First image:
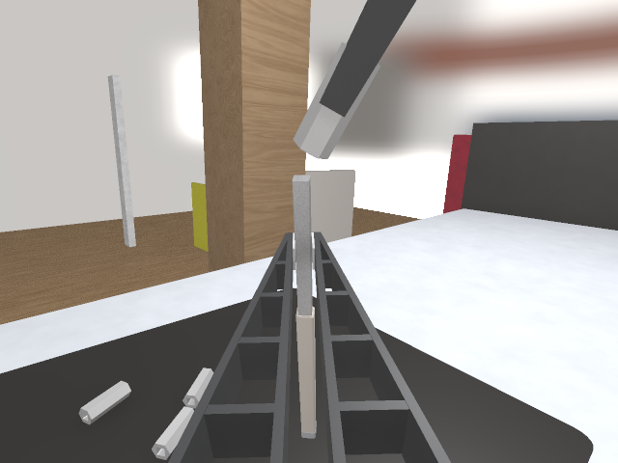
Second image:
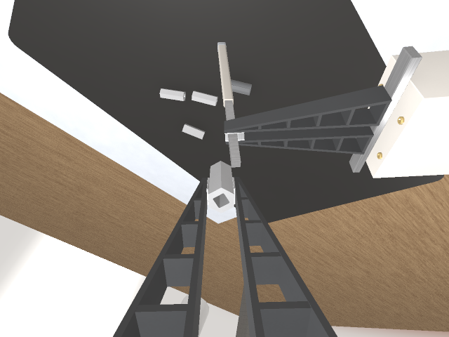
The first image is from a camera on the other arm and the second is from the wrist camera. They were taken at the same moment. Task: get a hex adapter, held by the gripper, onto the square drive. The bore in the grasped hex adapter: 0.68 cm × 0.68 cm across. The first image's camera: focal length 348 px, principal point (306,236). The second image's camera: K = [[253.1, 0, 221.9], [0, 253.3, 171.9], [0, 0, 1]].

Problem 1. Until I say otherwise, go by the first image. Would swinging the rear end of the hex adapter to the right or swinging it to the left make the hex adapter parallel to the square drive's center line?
Left

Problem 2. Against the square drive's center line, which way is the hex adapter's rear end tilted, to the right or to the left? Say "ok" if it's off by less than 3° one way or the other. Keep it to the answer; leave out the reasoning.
Right

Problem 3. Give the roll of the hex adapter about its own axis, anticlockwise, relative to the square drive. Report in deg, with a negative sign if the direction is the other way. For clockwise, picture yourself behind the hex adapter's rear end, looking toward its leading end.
29.1

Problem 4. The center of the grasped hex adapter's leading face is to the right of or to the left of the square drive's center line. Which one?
Right

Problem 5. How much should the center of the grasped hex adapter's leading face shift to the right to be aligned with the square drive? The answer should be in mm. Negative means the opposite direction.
-4

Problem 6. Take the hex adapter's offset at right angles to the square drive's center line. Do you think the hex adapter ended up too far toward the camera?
No
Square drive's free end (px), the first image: (301,178)
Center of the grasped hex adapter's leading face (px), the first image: (310,149)
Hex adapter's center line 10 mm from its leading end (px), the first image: (322,126)
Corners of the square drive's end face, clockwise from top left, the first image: (294,175), (310,175), (309,181), (291,181)
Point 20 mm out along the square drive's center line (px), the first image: (299,123)
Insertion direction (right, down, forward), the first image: [0.02, 0.86, 0.50]
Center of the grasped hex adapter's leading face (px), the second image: (220,171)
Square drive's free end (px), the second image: (236,164)
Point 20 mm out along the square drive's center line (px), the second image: (239,188)
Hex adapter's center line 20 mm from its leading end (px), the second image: (221,185)
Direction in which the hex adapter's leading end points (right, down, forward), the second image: [-0.01, -0.41, 0.91]
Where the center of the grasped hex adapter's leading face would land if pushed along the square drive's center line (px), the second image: (220,162)
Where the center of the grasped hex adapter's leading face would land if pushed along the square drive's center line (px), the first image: (310,168)

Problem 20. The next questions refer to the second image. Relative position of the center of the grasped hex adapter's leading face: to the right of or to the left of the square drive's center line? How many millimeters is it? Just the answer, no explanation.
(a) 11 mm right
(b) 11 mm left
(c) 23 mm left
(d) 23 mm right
b

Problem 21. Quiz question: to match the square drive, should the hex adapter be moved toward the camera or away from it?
Away from it
